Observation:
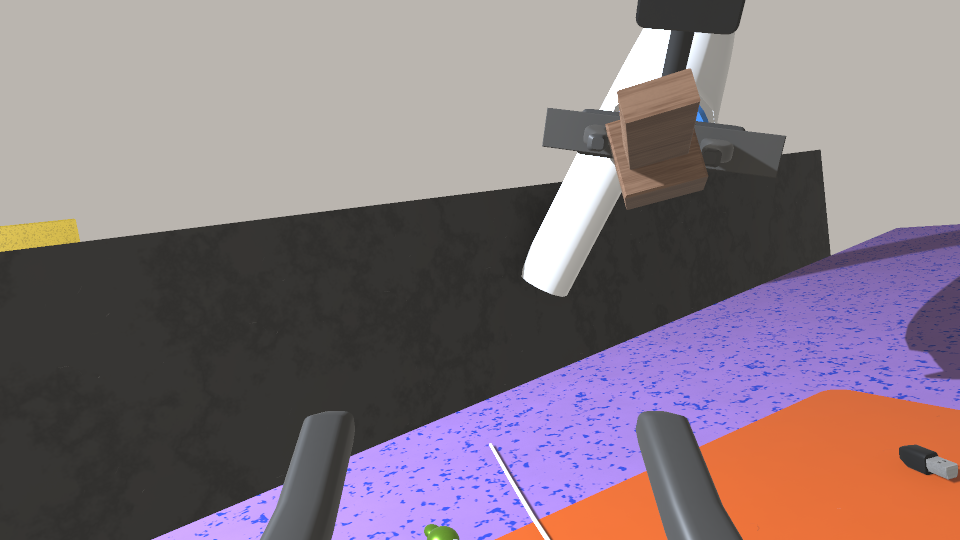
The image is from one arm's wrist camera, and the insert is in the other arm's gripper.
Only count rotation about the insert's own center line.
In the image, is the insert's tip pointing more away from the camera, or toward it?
toward
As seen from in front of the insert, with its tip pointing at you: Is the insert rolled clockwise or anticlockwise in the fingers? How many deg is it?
anticlockwise, 25°
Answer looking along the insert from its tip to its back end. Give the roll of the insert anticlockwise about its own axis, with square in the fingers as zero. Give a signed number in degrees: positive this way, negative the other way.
25
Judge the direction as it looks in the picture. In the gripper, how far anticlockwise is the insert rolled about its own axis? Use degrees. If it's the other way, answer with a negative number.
25
